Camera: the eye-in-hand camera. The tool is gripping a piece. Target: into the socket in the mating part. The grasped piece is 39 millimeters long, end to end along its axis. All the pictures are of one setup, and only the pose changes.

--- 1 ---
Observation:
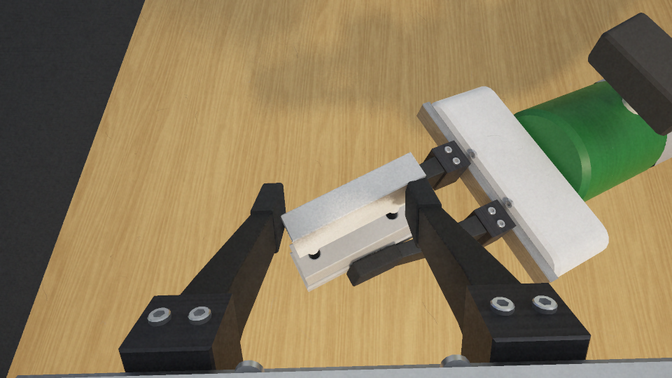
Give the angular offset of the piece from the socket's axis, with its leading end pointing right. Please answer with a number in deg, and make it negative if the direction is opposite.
0
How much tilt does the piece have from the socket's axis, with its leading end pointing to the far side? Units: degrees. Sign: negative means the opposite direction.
0
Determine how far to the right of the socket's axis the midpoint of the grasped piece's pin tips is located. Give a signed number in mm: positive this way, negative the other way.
-0.1
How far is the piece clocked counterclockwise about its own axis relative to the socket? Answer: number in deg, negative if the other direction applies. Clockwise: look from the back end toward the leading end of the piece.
0
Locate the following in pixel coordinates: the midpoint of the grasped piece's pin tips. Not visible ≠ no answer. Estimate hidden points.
(353, 228)
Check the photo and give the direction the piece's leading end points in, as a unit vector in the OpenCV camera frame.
[0.05, 0.39, 0.92]

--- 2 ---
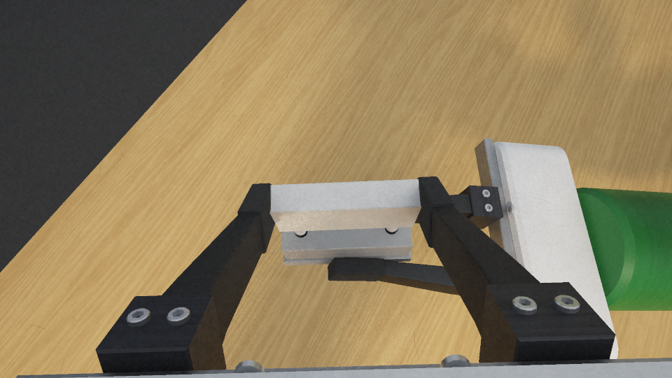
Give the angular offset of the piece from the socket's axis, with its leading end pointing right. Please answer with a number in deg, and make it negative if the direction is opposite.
0
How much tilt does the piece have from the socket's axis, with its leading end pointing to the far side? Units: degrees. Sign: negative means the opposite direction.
0
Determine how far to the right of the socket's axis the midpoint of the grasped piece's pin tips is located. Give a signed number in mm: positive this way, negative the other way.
0.0
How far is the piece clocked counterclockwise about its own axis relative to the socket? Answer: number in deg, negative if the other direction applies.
0
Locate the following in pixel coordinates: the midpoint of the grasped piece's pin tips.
(346, 228)
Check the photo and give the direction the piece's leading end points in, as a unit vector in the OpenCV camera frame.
[0.04, 0.38, 0.92]

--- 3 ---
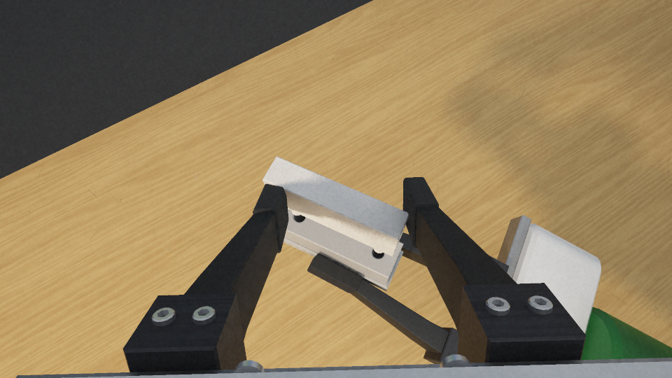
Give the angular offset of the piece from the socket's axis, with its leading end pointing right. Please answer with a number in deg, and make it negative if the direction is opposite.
0
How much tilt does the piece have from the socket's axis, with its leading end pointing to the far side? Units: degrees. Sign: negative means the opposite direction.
0
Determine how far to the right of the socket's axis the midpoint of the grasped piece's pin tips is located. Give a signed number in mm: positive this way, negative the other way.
0.0
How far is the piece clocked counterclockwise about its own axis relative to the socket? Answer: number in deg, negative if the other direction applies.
0
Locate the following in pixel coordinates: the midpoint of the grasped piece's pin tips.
(337, 228)
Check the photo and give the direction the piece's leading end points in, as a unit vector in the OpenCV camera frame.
[0.04, 0.38, 0.92]
